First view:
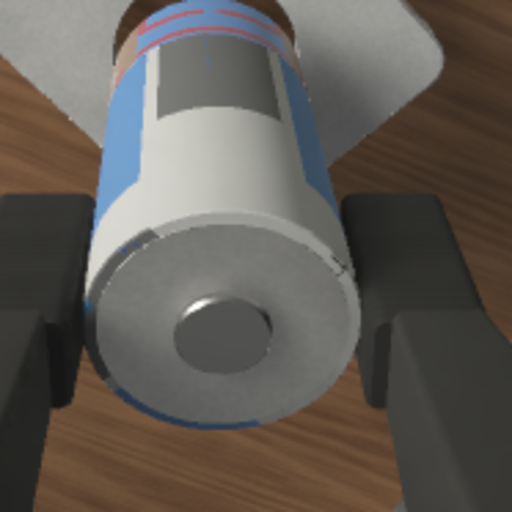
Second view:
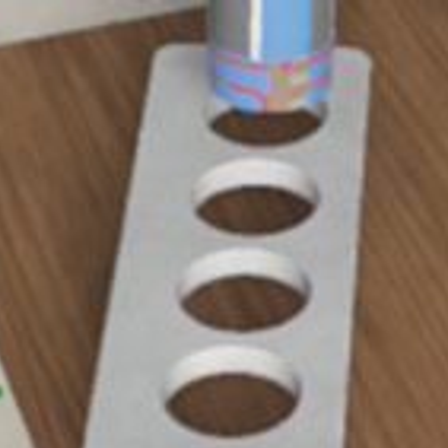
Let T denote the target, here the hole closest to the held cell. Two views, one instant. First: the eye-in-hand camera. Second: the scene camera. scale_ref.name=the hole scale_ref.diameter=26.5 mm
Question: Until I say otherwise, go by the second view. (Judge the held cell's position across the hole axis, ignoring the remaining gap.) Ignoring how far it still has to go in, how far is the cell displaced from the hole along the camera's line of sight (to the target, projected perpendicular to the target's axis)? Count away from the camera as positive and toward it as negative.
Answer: +1.3 mm
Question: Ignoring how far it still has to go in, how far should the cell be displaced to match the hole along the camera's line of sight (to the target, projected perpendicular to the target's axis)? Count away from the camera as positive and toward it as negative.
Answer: -1.3 mm
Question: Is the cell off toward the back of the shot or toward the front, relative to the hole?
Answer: Toward the back
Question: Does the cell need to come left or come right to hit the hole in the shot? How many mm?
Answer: Left, 0.8 mm
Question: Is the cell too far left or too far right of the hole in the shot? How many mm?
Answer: Right, 0.8 mm
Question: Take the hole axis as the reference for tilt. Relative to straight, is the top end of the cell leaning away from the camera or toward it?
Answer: It leans 4 degrees away from the camera.
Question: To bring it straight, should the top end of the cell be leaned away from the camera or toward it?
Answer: Lean it 4 degrees toward the camera.
